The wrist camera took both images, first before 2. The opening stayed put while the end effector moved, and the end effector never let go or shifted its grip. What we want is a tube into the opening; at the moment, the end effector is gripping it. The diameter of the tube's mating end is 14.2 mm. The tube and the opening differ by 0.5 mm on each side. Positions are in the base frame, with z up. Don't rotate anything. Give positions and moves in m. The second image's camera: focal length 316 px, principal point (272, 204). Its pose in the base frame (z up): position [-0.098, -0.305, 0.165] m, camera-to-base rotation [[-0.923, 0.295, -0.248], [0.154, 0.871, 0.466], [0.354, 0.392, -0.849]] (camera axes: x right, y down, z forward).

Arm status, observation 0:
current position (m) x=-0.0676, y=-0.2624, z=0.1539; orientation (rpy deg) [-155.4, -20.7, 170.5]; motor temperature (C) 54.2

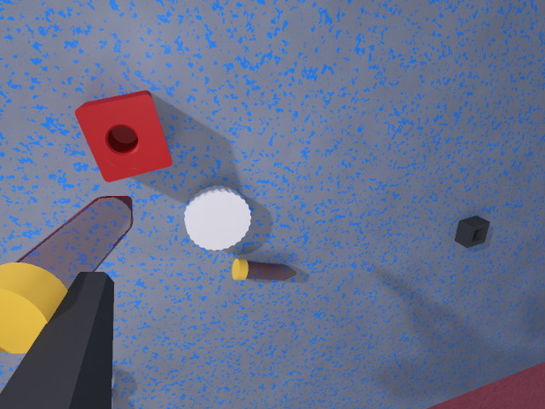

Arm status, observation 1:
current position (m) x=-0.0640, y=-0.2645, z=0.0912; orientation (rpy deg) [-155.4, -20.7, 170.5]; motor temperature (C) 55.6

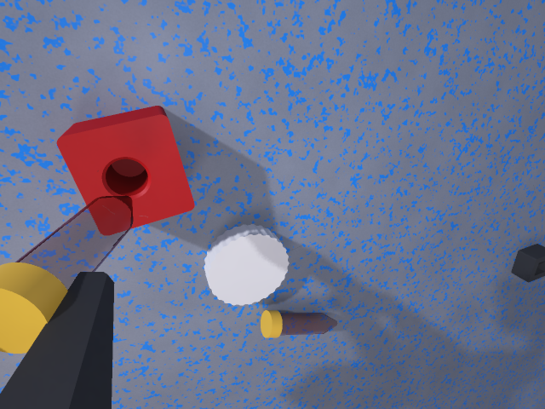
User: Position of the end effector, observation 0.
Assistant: x=-0.0676, y=-0.2624, z=0.1539
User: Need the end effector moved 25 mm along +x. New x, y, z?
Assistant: x=-0.0390, y=-0.2645, z=0.0912
